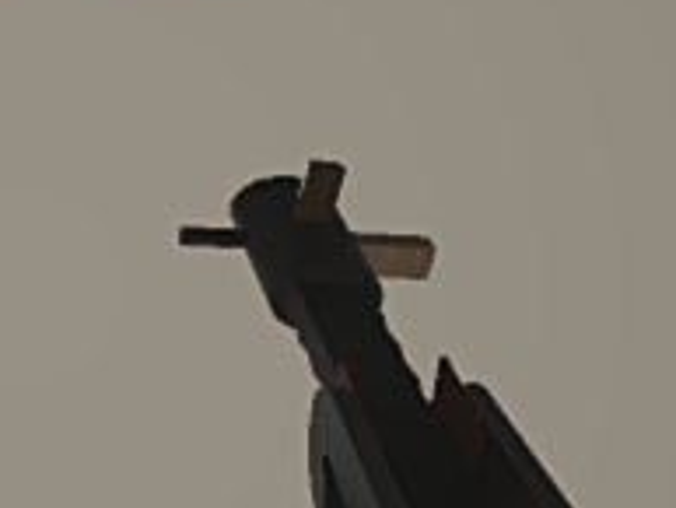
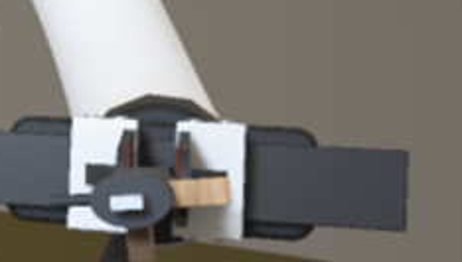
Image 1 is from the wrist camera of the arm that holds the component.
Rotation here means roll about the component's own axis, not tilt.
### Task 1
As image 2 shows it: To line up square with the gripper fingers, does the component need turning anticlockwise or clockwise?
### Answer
clockwise
